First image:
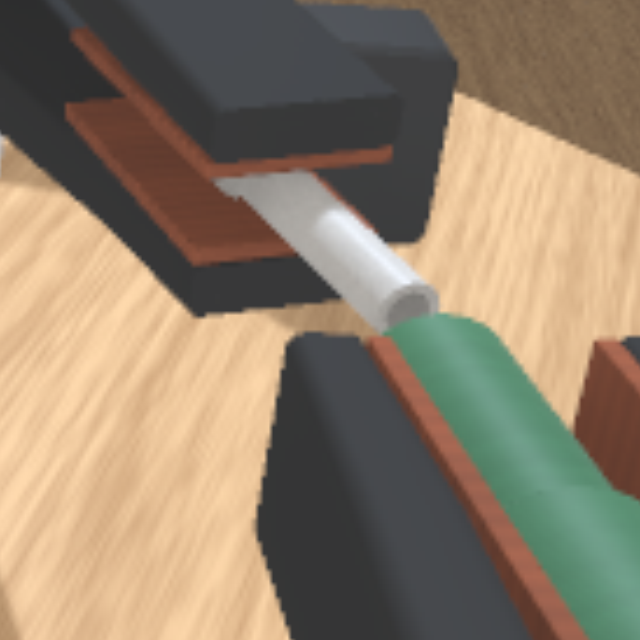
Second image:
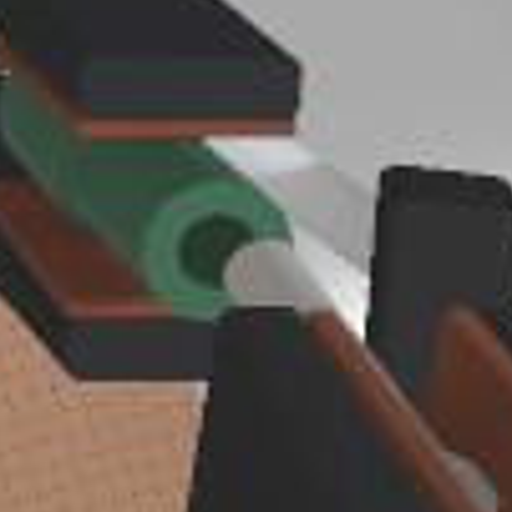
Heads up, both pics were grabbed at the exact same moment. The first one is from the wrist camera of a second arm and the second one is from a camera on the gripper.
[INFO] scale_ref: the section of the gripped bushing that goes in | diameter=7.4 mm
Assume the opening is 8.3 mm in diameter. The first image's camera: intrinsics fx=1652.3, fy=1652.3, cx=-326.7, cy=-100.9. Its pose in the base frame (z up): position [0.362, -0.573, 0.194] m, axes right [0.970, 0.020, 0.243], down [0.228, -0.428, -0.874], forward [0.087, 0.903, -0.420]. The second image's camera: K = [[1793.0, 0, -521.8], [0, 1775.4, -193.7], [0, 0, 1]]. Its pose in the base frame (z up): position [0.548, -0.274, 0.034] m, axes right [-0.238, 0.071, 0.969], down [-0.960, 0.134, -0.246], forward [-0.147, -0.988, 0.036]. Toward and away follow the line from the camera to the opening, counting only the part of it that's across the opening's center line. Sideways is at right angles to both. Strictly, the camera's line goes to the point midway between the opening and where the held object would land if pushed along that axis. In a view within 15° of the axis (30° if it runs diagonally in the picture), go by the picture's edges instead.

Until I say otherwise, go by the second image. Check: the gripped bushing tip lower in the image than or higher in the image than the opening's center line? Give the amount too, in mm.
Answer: higher, 1.6 mm

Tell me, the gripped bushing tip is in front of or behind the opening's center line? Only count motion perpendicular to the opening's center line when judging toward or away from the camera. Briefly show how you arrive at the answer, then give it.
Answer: Tip at (262, 272), opening at (218, 252)
Gap along the axis ≈ 12.3 mm
Pushed straight in, it lands at (211, 223)
Its miss has a component of 25.3 px toward the viewer
Scale that way ≈ 9.14 px/mm
Offset = 25.3 / 9.14 = 2.8 mm
So: in front

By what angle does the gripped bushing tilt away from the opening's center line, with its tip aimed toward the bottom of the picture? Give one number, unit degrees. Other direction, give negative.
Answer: -8
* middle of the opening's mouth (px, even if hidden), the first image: (429, 380)
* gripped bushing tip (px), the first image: (408, 313)
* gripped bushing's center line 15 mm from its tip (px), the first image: (328, 236)
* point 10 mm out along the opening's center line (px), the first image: (388, 319)
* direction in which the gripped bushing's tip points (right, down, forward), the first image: [0.19, 0.35, -0.92]
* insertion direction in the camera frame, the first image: [0.00, 0.36, -0.93]
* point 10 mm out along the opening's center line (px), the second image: (259, 292)
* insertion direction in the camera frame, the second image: [0.00, -0.15, 0.99]
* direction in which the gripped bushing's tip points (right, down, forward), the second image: [0.01, -0.34, 0.94]
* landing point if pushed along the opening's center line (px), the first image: (459, 388)

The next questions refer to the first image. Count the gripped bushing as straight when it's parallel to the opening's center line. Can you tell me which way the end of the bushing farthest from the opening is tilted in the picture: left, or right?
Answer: Left
